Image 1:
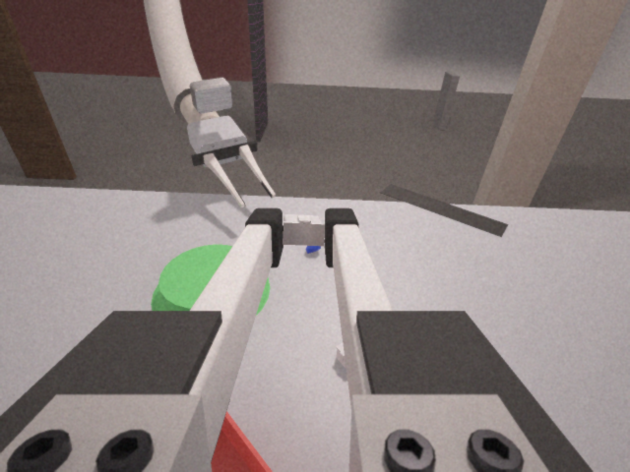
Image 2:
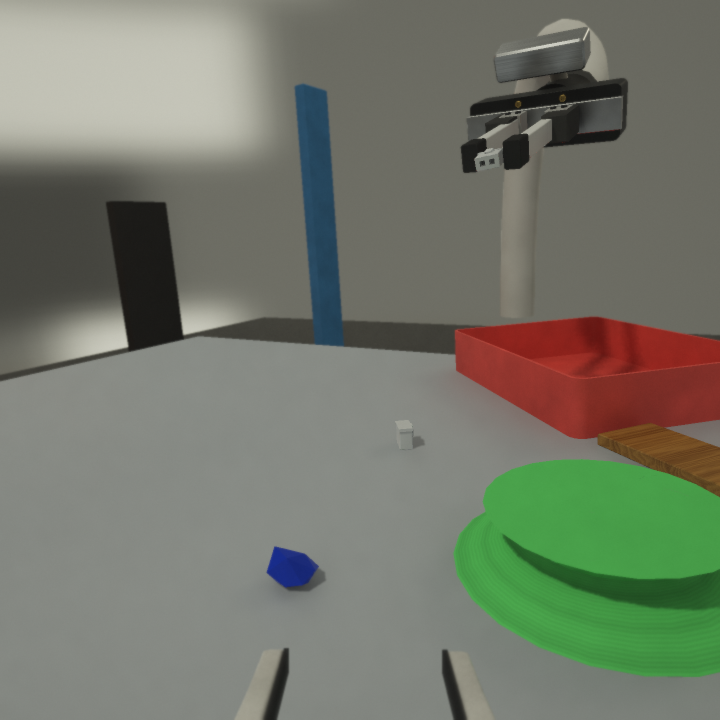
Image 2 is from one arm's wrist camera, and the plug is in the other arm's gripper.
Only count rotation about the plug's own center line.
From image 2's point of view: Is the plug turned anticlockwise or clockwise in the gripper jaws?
Anticlockwise
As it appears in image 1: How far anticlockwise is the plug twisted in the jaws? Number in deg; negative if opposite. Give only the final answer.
-5
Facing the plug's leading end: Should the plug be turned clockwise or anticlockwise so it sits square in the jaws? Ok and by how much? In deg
5° clockwise
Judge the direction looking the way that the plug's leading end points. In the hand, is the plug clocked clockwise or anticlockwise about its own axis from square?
Clockwise
